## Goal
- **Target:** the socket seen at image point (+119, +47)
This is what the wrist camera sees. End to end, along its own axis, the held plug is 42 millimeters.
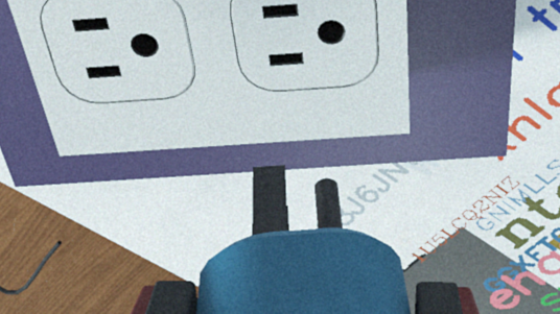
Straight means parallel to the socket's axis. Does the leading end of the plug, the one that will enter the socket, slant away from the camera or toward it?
toward
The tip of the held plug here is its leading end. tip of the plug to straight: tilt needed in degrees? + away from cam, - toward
+8°
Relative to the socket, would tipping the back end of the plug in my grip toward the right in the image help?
No
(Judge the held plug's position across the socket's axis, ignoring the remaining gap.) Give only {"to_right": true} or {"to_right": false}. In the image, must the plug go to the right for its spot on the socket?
{"to_right": false}
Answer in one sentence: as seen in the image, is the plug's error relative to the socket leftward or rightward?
Its error is rightward.
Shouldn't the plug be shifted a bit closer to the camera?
Yes
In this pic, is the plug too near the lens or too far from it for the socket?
Too far
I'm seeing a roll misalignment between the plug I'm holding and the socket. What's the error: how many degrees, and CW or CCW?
3° CW
